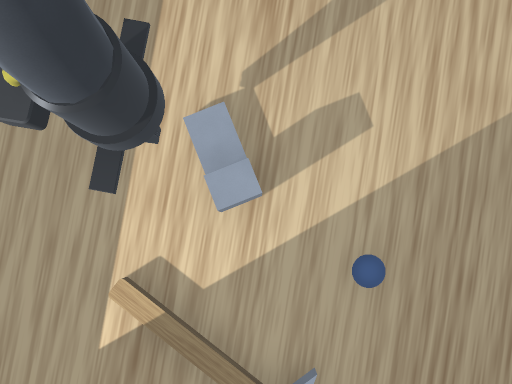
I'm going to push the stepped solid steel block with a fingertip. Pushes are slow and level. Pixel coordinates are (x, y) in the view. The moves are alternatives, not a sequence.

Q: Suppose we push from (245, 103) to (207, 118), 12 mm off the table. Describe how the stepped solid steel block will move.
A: It slides, and turns counterclockwise by about 25° (seen from above).

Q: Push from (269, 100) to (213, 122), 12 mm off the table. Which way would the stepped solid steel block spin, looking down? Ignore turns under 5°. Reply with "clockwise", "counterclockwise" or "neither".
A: counterclockwise

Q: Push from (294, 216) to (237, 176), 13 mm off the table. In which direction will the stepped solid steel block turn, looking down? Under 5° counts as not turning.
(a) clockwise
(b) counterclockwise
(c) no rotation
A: c

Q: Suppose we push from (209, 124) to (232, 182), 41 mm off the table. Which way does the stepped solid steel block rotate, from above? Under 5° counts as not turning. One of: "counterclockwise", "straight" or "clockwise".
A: straight

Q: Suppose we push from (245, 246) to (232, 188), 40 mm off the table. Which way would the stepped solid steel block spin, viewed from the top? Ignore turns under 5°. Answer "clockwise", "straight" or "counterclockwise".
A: straight

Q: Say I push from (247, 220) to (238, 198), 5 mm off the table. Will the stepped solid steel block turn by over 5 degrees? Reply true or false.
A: false

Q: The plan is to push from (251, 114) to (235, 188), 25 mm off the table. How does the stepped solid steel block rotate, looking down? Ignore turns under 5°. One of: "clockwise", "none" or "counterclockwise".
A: clockwise

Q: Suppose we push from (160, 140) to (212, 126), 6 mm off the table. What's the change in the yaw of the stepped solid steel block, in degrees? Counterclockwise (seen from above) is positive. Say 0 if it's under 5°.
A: -26

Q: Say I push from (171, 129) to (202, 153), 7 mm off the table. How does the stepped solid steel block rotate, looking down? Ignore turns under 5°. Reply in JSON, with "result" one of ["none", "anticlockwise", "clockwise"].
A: {"result": "clockwise"}
